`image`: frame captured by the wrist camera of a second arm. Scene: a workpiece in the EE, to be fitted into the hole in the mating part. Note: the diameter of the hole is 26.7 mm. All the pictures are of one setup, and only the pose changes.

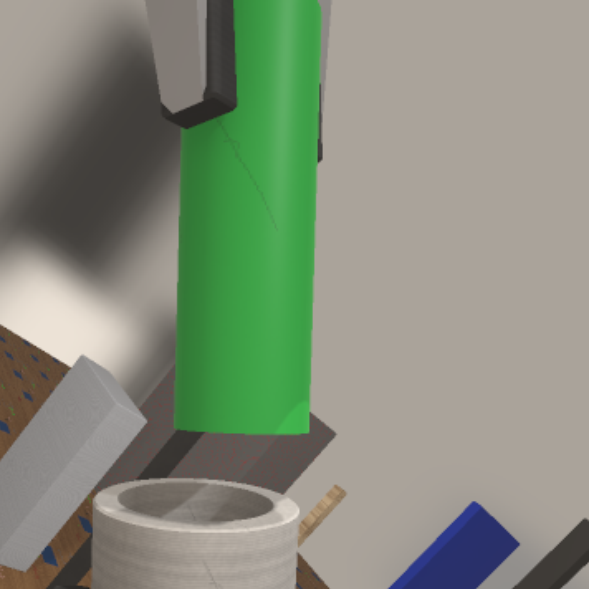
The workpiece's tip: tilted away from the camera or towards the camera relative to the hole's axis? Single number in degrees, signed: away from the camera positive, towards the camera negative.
-4
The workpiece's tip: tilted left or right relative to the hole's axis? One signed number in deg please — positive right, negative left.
1
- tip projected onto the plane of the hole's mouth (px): (236, 504)

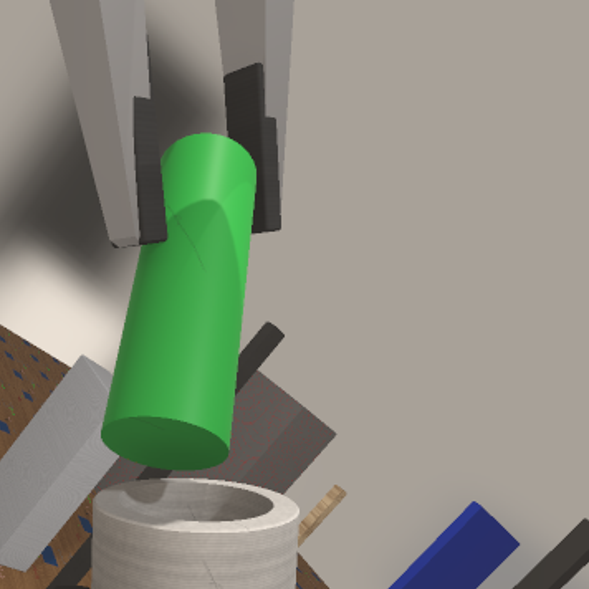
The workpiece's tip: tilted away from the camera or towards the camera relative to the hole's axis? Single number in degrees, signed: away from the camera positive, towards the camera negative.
-32
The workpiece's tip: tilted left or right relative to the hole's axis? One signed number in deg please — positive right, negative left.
-6
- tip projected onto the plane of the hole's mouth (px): (162, 499)

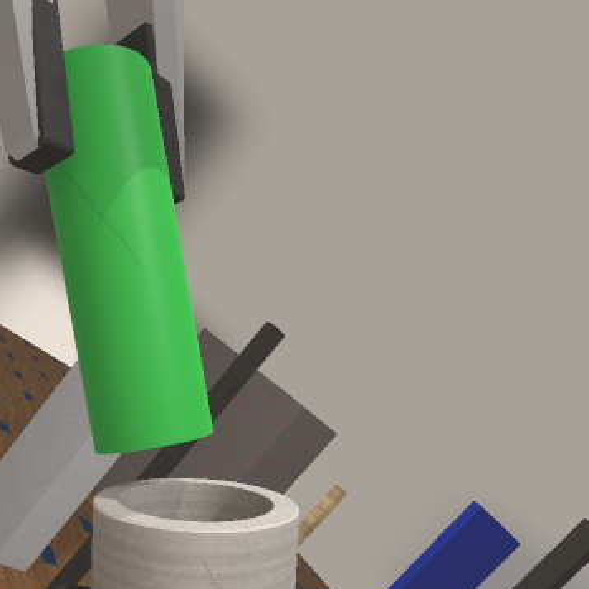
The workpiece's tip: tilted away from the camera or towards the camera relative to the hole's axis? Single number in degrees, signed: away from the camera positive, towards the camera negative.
-3
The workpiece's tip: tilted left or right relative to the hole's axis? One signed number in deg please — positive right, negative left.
12
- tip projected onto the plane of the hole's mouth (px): (152, 488)

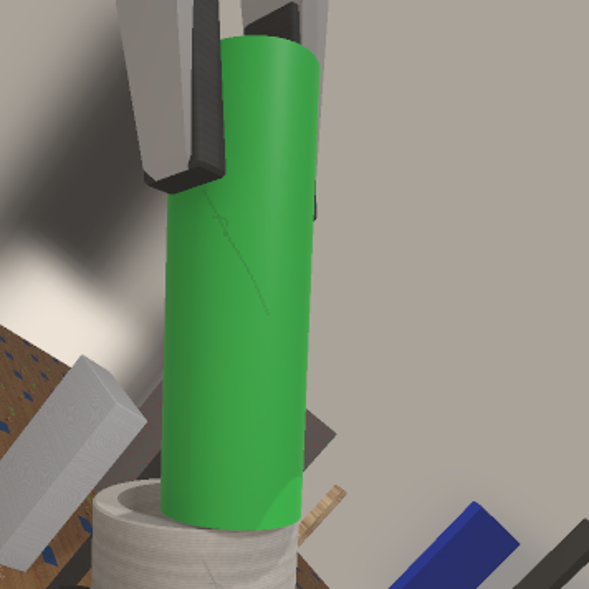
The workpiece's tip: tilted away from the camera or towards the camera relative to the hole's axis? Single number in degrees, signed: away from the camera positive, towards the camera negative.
-1
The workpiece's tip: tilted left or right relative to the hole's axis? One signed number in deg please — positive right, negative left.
0
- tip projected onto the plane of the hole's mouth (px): (229, 512)

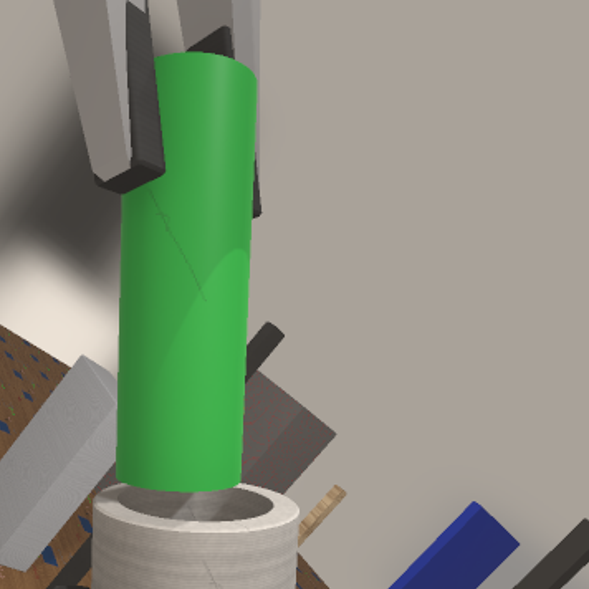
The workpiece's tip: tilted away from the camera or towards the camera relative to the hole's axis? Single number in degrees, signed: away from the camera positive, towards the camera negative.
0
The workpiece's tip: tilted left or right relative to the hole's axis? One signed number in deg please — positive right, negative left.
0
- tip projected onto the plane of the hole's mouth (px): (177, 494)

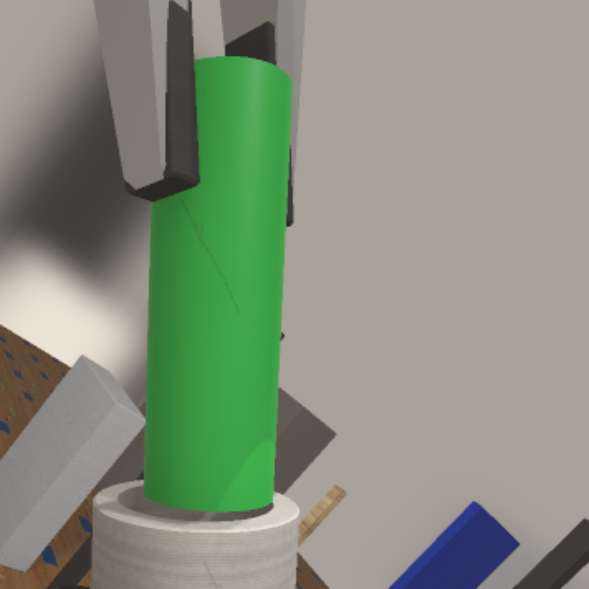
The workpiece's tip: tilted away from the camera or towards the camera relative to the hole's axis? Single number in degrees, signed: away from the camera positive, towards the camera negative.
0
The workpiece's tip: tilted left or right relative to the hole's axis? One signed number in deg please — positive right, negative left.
0
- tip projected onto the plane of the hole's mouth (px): (207, 500)

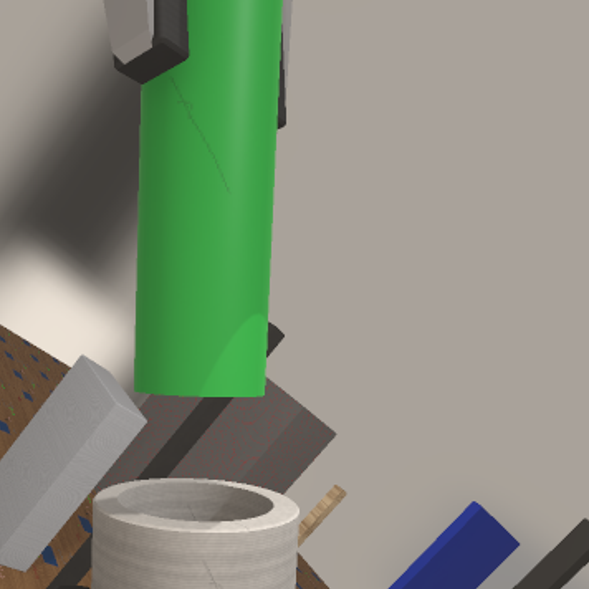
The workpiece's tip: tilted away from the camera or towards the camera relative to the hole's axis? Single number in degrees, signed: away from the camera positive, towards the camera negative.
0
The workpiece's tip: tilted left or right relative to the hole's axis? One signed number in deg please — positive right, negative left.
0
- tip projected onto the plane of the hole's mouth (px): (194, 499)
